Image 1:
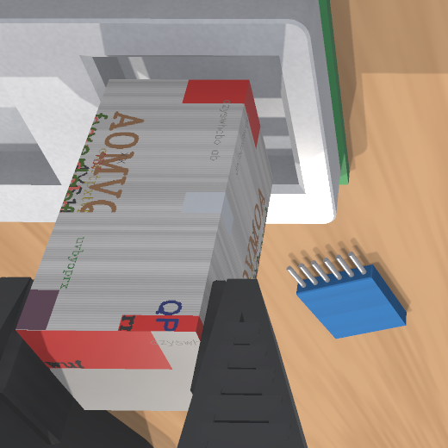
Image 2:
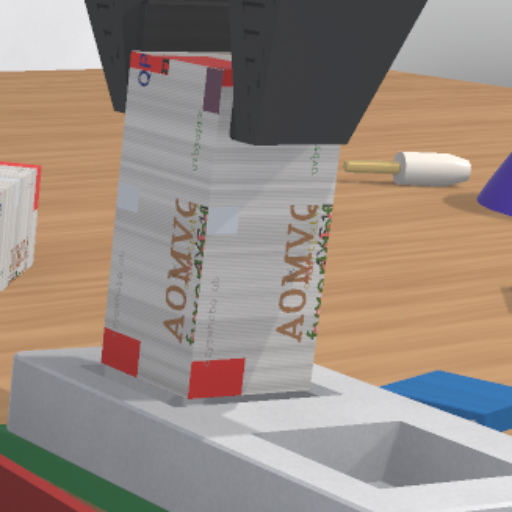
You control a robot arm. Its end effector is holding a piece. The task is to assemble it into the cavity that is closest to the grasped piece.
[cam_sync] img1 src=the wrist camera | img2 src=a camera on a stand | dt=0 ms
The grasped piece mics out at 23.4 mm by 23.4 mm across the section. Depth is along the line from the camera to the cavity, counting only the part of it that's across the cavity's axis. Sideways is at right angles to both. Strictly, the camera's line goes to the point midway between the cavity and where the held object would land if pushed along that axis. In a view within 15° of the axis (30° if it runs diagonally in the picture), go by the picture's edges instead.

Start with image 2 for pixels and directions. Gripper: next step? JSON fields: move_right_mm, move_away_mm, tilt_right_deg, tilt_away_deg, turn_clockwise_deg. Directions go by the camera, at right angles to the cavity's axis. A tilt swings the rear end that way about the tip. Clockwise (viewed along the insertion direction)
{"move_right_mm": -0.9, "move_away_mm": 0.9, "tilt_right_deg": 0, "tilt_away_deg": 0, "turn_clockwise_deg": 0}
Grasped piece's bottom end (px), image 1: [197, 132]
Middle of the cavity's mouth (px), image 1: [203, 131]
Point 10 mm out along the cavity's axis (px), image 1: [193, 172]
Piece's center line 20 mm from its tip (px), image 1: [175, 217]
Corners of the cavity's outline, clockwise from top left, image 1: [90, 61], [272, 62], [298, 189], [147, 188]
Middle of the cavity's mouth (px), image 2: [198, 375]
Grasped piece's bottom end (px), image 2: [204, 376]
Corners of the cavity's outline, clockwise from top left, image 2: [68, 358], [217, 349], [332, 393], [176, 404]
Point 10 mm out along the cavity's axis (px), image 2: [205, 313]
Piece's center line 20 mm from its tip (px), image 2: [217, 251]
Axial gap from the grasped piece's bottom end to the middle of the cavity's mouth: 0 mm
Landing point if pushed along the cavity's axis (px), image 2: [203, 377]
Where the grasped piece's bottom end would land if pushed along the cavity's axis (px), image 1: [197, 132]
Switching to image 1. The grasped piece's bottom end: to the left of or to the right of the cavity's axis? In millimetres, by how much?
1 mm left
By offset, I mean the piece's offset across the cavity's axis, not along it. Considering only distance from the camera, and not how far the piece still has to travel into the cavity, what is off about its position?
It is too far from the camera
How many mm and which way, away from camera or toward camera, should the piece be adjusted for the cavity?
1 mm toward the camera.
